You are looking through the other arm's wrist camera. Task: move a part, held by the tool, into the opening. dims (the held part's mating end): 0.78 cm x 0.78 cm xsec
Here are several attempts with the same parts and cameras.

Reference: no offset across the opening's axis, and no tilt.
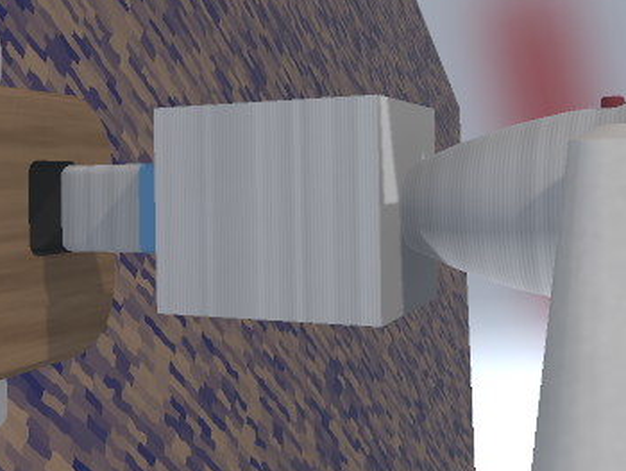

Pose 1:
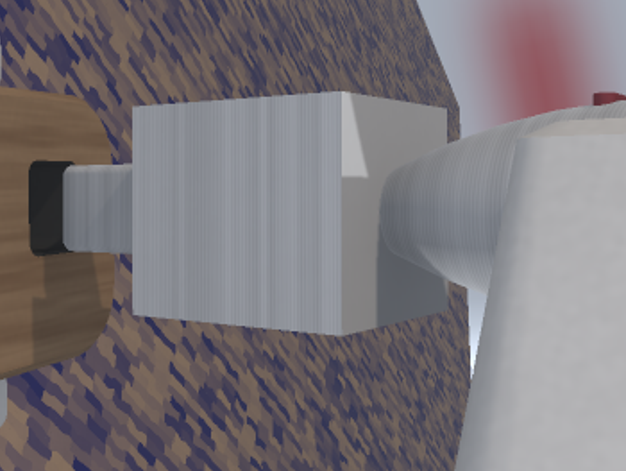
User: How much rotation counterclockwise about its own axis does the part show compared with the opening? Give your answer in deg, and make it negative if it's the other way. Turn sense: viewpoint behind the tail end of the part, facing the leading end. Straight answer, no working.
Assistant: -1
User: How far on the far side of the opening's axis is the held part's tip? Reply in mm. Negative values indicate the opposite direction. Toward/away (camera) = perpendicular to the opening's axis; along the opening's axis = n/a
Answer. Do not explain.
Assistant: 0
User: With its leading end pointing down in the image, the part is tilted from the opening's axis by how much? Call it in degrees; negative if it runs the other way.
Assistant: -1
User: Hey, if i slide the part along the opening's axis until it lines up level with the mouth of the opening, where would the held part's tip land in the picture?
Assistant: (54, 207)
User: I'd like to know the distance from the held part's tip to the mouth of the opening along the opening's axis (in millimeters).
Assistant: 4 mm

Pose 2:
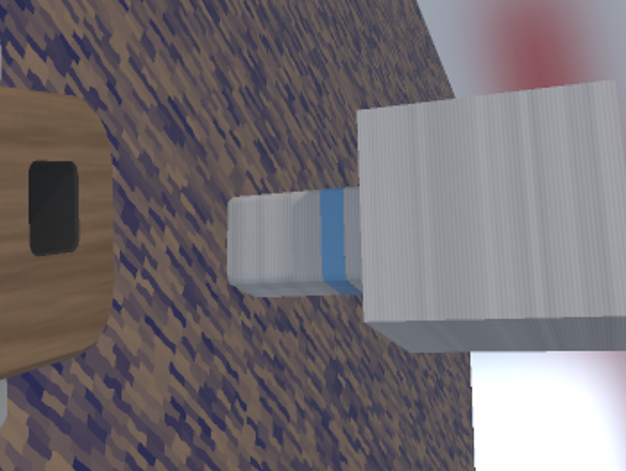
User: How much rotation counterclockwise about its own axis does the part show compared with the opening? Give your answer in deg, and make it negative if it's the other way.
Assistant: -16
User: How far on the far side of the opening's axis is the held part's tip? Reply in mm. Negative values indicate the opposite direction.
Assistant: 3
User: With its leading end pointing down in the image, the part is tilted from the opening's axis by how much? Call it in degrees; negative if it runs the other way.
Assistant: 4
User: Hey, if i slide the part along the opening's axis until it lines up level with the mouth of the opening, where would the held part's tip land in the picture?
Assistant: (69, 245)
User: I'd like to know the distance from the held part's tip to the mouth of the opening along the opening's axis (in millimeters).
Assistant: 18 mm

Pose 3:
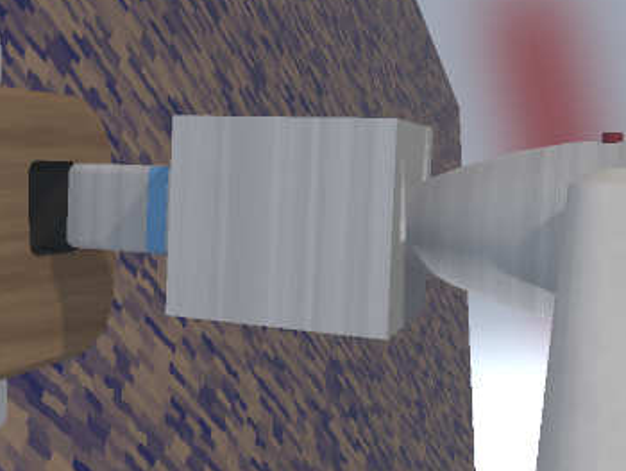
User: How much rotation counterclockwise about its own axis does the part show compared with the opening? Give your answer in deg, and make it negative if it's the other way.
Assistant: 0
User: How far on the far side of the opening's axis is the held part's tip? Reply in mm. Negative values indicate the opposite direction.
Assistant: 2
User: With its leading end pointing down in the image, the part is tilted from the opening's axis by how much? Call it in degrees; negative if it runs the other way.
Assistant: -3
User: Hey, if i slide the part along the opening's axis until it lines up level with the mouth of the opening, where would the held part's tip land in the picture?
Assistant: (63, 204)
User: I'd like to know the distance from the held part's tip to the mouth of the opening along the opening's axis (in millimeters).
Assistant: 3 mm
